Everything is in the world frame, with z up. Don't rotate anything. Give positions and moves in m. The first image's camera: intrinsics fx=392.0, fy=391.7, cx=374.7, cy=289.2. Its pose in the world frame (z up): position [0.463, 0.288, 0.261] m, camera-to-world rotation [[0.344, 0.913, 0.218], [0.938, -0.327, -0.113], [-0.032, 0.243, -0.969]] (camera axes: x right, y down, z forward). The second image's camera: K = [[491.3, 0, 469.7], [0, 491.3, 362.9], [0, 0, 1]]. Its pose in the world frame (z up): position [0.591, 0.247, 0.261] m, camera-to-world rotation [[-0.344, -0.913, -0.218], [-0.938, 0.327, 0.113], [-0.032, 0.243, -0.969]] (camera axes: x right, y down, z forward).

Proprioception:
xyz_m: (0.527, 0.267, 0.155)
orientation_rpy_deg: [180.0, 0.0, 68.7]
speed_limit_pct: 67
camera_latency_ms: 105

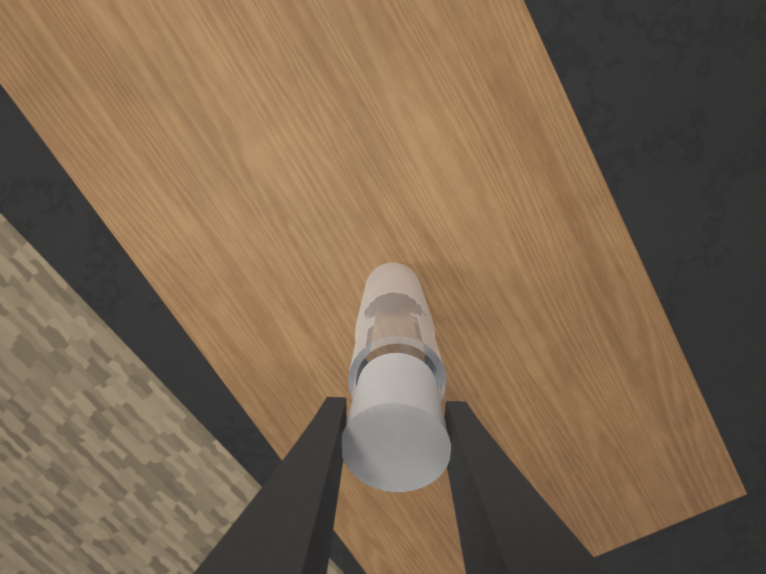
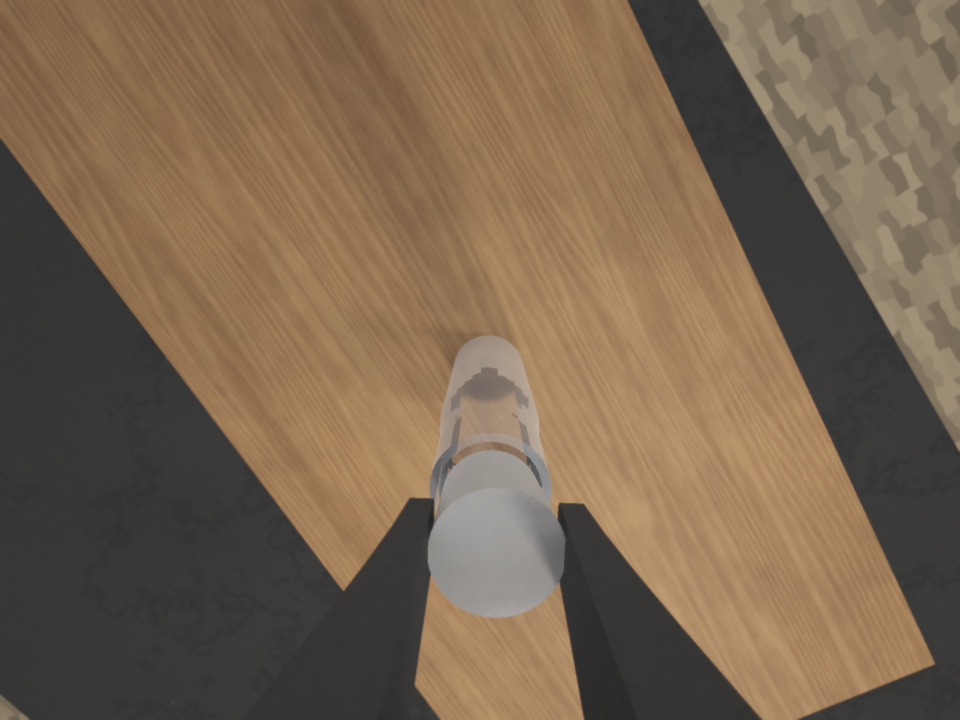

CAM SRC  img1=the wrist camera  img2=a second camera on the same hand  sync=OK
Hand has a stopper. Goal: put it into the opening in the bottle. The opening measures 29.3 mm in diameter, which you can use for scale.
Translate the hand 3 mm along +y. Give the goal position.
(0.527, 0.270, 0.155)
